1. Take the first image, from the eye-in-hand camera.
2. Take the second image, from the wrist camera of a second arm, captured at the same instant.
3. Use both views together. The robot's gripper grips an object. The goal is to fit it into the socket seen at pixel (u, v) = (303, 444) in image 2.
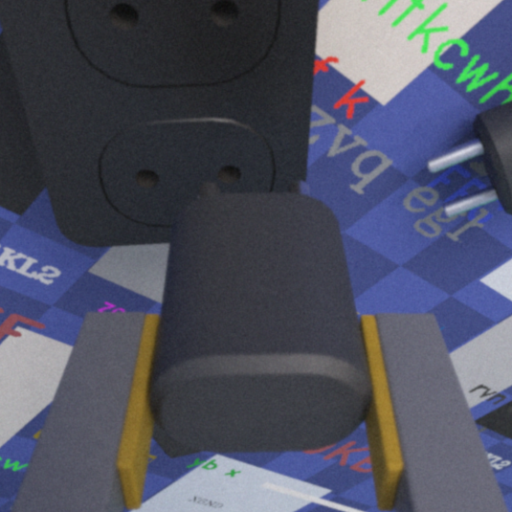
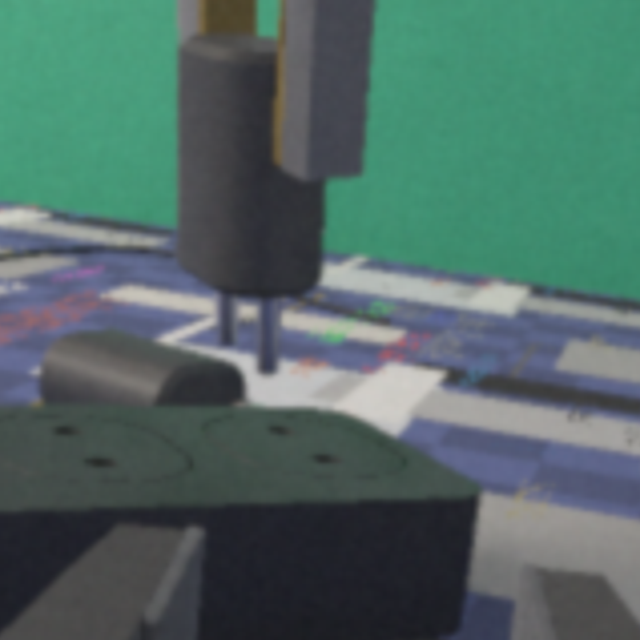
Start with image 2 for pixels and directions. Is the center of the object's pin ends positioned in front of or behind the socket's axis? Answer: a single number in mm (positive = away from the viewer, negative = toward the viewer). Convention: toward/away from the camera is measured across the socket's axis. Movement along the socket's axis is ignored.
+10
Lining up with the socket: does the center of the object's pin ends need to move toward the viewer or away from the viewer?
toward
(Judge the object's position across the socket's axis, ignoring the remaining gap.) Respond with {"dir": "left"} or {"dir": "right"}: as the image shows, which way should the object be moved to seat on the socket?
{"dir": "right"}
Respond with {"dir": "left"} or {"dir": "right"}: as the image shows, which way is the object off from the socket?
{"dir": "left"}
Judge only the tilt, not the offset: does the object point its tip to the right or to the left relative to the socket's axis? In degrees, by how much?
right, 4.3°
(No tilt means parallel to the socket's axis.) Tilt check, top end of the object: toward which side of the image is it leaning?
Left
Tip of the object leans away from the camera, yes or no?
Yes
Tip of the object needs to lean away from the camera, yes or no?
No
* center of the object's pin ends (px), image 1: (253, 188)
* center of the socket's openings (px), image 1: (188, 176)
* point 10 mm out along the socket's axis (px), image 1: (188, 206)
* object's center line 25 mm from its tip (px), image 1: (256, 267)
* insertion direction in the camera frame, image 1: [-0.08, -0.67, 0.73]
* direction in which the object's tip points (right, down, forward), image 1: [-0.02, -0.59, 0.81]
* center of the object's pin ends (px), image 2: (246, 358)
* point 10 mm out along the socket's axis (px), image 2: (309, 390)
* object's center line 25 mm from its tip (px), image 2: (249, 224)
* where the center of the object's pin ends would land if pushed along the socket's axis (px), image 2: (239, 424)
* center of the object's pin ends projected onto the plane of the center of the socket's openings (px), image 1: (249, 151)
